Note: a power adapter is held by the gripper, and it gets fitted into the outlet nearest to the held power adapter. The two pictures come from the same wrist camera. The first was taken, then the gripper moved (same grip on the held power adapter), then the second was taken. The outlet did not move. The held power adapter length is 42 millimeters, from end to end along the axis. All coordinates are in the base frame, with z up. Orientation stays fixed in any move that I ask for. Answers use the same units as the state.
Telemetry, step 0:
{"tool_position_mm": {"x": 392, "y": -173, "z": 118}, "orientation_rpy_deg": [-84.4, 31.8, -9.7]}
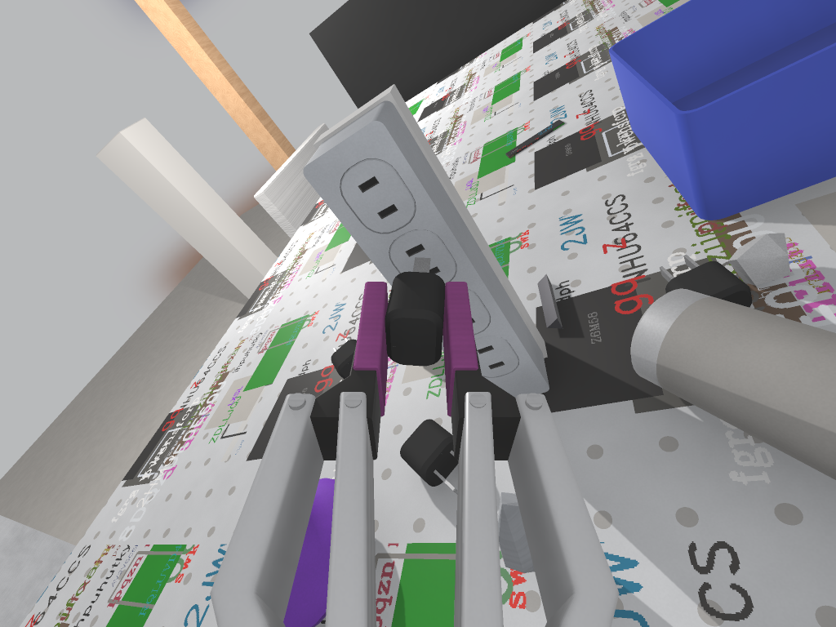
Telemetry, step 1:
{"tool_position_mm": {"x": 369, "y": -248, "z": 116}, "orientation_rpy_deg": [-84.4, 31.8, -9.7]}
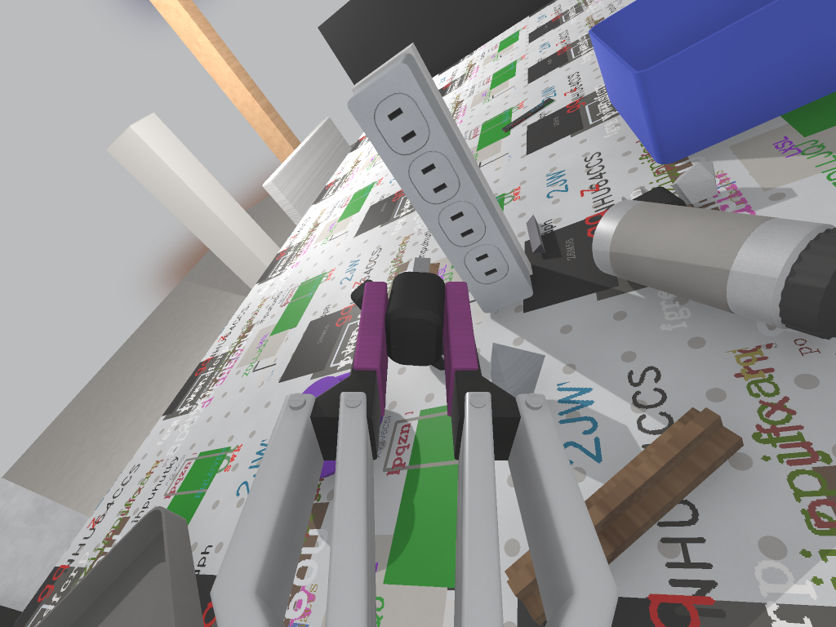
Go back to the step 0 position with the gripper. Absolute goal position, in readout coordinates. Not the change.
{"x": 392, "y": -173, "z": 118}
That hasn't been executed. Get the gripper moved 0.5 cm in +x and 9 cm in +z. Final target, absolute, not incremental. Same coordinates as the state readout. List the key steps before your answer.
Now at {"x": 369, "y": -248, "z": 116}
Move by {"x": 5, "y": 0, "z": 90}
x: 369 + 5 = 374
y: -248 + 0 = -248
z: 116 + 90 = 206
=> {"x": 374, "y": -248, "z": 206}
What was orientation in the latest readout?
[-84.4, 31.8, -9.7]
